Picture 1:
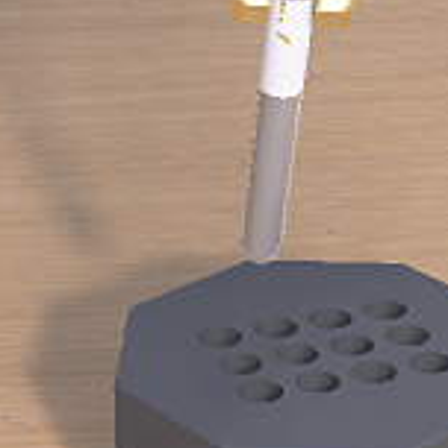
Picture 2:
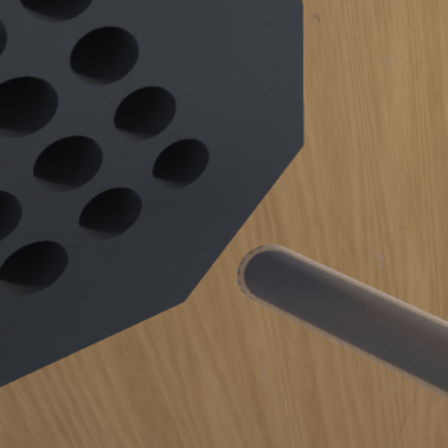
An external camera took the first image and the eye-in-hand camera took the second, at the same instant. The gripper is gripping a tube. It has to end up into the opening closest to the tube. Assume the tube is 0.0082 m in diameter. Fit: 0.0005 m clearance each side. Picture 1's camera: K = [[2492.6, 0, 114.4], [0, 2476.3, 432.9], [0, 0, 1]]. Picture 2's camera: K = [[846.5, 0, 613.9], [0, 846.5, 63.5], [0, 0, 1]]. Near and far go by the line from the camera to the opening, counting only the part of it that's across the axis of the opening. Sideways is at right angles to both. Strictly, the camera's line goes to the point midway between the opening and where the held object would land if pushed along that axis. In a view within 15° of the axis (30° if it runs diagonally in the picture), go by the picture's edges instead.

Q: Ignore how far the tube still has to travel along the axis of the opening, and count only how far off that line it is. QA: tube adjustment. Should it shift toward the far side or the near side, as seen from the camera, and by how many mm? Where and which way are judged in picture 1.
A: Near side, 4.2 mm
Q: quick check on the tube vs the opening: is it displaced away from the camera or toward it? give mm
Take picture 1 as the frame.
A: away from the camera, 4.2 mm
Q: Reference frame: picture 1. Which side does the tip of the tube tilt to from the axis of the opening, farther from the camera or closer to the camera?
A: Farther
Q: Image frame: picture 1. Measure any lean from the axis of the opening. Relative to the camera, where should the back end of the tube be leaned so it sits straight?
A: Away from the camera
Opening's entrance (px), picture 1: (260, 391)
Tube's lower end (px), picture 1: (258, 259)
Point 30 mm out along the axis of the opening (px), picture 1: (261, 258)
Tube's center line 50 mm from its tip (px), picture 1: (285, 46)
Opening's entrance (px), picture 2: (181, 164)
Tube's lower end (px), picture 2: (248, 263)
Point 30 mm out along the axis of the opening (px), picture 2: (283, 256)
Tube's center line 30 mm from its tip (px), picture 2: (410, 341)
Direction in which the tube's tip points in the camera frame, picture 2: [-0.88, -0.25, 0.40]
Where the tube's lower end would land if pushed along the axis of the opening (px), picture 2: (156, 175)
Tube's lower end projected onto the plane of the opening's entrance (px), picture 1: (257, 381)
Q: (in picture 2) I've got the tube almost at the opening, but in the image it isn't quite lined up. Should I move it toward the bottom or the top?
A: top
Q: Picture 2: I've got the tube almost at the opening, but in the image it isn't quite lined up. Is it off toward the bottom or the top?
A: bottom
